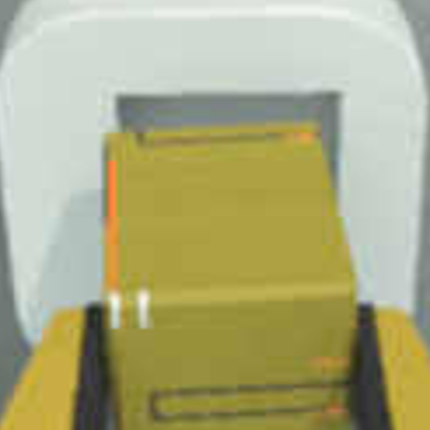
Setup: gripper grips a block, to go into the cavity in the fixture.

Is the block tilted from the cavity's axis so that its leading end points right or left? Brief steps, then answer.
Leading end at (211, 207)
20 mm back along its center line: (228, 353)
If it were straight, that would be at (211, 354)
The difference has a component of 17.4 px right
At about 11.74 px/mm, that's 17.4 / 11.74 = 1.5 mm
Its back end leans asin(1.5 / 20) = 4° that way, so its leading end points left
So: left

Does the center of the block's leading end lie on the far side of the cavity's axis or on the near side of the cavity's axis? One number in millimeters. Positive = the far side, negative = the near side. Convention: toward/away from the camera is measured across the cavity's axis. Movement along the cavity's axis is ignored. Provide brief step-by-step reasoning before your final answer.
Leading end at (211, 207), cavity at (229, 184)
Gap along the axis ≈ 5.6 mm
Pushed straight in, it lands at (211, 173)
Its miss has a component of 11.6 px to the near side
Scale that way ≈ 7.84 px/mm
Offset = 11.6 / 7.84 = 1.5 mm
So: -1.5

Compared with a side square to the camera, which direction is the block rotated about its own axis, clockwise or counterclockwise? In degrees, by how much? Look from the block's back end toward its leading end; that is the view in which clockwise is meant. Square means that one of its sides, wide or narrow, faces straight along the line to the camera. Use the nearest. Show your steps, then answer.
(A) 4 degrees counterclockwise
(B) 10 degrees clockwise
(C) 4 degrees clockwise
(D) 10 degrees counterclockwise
Across its leading end, its midline runs from (116, 212) to (305, 202)
Square to the camera, that would run from (117, 218) to (305, 196)
So it's rolled about 4° clockwise
So: C

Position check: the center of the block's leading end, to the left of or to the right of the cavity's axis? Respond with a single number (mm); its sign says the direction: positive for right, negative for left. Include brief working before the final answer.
Leading end at (211, 207), cavity at (229, 184)
Gap along the axis ≈ 5.6 mm
Pushed straight in, it lands at (211, 173)
Its miss has a component of 17.9 px left
Scale that way ≈ 9.67 px/mm
Offset = 17.9 / 9.67 = 1.9 mm
So: -1.9
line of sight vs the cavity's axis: 37 degrees
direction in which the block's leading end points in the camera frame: [-0.03, -0.46, 0.89]
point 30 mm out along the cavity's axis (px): (234, 406)
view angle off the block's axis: 38 degrees
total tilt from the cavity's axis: 4 degrees
